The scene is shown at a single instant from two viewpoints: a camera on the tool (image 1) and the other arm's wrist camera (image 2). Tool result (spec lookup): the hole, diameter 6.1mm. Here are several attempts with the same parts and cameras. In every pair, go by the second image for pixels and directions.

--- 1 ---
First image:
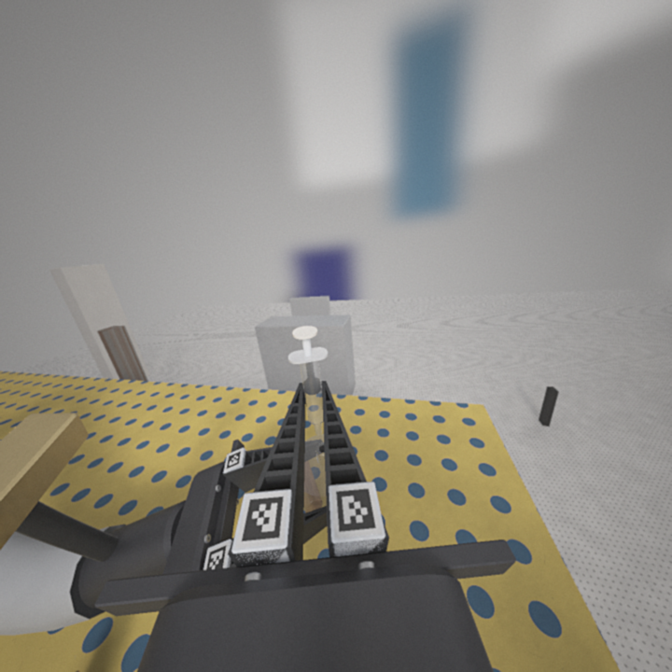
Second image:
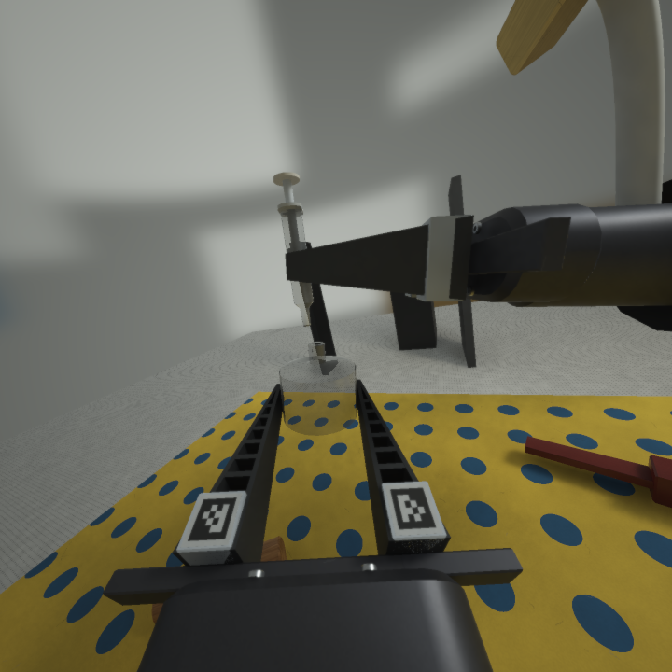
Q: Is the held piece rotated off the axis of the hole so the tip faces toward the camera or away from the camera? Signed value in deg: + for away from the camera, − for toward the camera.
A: 1

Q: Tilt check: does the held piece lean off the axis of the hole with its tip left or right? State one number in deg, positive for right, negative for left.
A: 4

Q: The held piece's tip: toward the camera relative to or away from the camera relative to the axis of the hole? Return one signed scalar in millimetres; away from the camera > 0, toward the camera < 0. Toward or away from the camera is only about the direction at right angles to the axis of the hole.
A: -1.3
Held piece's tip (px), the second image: (307, 325)
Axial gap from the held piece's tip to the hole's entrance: 11.8 mm

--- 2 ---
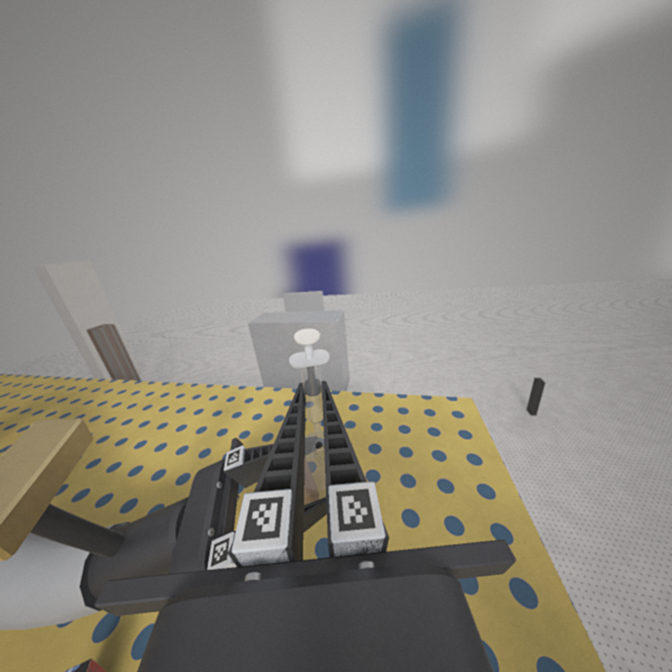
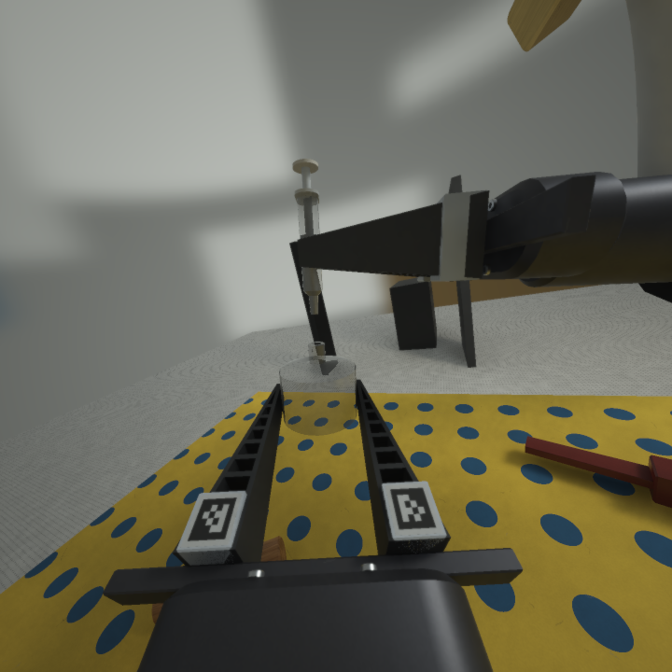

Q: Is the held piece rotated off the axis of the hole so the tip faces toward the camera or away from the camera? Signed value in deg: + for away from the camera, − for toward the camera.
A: 0

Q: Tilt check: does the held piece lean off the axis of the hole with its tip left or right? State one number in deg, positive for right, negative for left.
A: 0

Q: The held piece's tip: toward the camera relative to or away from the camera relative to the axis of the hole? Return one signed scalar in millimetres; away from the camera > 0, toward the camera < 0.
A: 0.0
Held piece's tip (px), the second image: (314, 313)
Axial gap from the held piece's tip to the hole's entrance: 18.4 mm

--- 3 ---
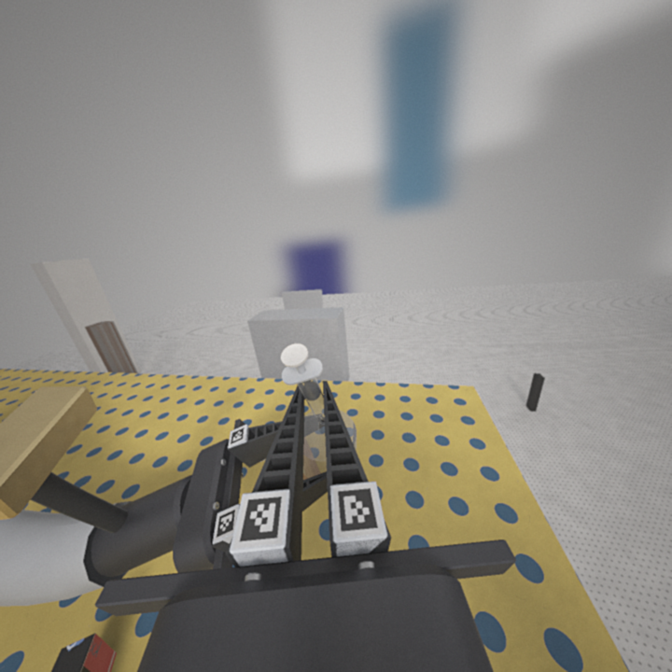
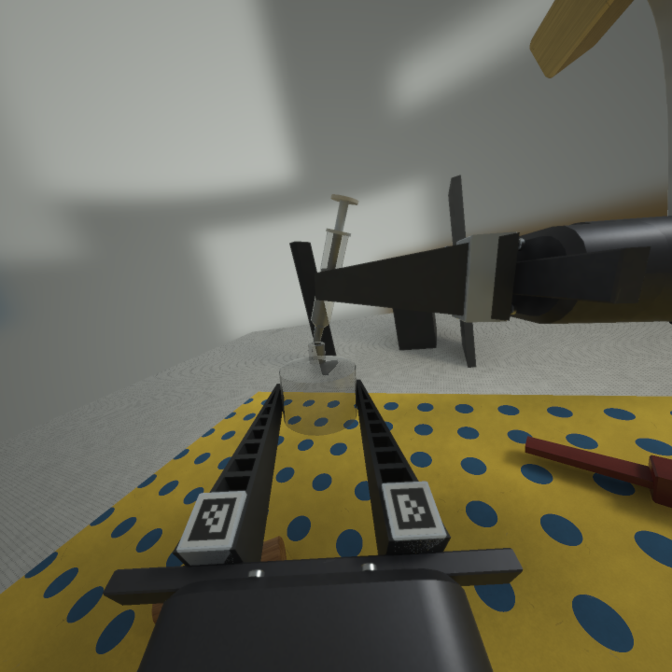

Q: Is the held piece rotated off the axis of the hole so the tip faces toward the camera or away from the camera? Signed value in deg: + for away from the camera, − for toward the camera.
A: 12

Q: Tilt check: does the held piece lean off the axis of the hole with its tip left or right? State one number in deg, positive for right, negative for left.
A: -13

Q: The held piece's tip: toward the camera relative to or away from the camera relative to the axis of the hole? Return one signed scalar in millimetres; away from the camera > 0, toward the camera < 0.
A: -0.2
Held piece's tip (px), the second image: (316, 342)
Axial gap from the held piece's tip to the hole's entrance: 0.8 mm

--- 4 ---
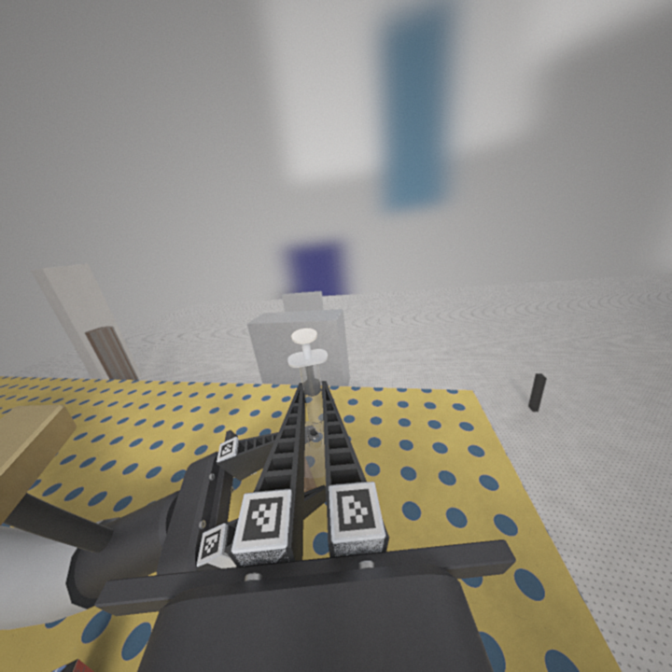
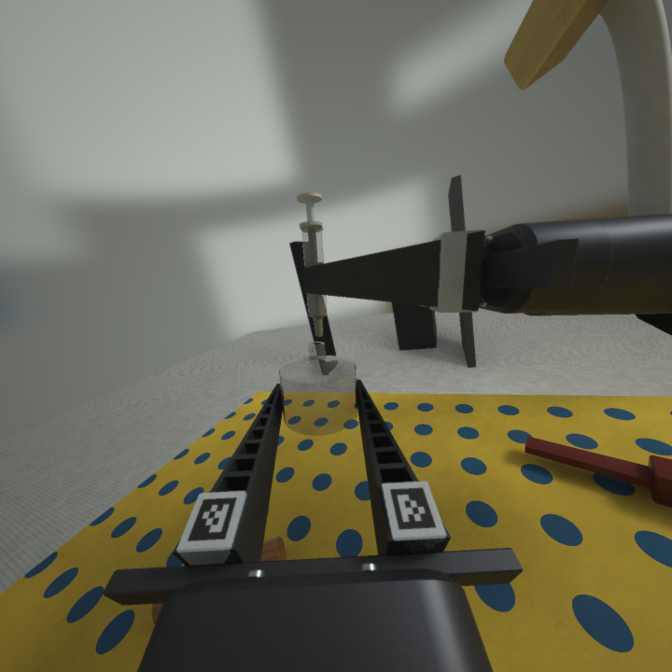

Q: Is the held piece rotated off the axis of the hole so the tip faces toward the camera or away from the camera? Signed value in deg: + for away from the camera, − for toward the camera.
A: 1

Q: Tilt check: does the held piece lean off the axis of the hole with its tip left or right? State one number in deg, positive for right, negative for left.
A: 1

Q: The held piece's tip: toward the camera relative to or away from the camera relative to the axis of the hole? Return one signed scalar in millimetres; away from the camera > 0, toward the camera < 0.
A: 3.6
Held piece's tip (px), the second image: (319, 335)
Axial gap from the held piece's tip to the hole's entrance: 3.9 mm
